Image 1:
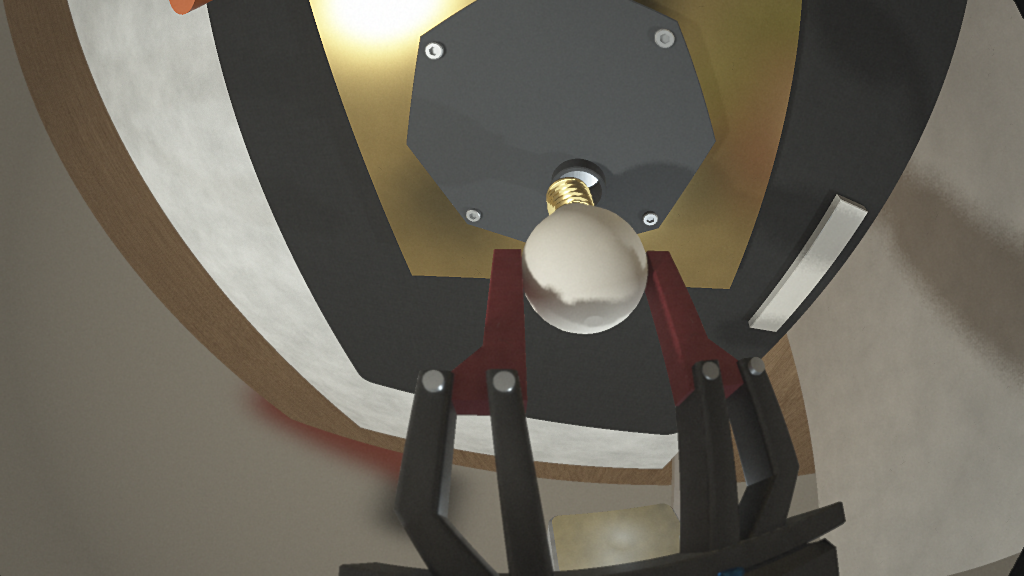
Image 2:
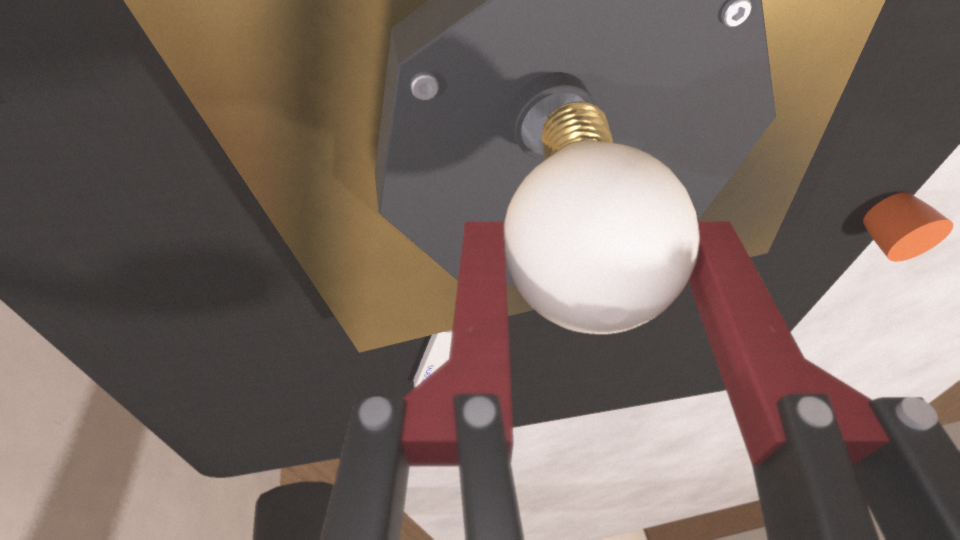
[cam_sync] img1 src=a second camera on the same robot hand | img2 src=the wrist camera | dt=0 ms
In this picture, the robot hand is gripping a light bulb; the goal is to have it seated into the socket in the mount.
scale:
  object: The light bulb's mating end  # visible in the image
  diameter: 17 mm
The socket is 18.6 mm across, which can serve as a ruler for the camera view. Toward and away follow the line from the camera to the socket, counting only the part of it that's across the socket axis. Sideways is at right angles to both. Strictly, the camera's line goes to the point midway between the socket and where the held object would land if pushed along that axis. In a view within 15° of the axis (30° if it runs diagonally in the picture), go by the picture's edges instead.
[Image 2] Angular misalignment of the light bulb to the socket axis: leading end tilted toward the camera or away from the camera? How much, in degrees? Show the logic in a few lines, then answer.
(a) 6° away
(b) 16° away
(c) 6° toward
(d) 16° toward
If it were straight, the light bulb would be seen about 41° from end-on
It's seen about 35° from end-on
Its tail end leans 41 - 35 = 6° toward the camera, so its leading end points away from the camera
=> a
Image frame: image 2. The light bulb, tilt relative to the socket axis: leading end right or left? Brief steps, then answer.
Leading end at [573, 129]
50 mm back along its center line: [604, 279]
If it were straight, that would be at [651, 278]
The difference has a component of 41.7 px left
At about 5.32 px/mm, that's 41.7 / 5.32 = 7.8 mm
Its tail end leans asin(7.8 / 50) = 9° that way, so its leading end points right
=> Right
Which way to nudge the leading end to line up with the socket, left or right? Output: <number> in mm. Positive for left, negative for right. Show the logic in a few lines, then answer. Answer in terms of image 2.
Leading end at [573, 129], socket at [556, 125]
Gap along the axis ≈ 2.5 mm
Pushed straight in, it lands at [570, 123]
Its miss has a component of 14.0 px right
Scale that way ≈ 4.0 px/mm
Offset = 14.0 / 4.0 = 3.5 mm
=> 3.5
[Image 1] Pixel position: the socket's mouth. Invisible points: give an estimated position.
[578, 191]
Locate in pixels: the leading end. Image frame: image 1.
[567, 194]
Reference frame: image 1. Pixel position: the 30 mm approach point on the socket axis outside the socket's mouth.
[574, 242]
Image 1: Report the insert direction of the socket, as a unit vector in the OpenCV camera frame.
[0.19, -0.73, 0.66]
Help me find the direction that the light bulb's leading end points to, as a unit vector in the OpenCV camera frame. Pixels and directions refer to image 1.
[0.00, -0.76, 0.65]
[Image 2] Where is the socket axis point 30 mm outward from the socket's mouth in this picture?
[594, 203]
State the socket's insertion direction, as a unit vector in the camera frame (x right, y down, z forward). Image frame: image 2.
[-0.19, -0.76, 0.63]
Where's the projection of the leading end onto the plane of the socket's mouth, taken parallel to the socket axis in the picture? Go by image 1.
[568, 190]
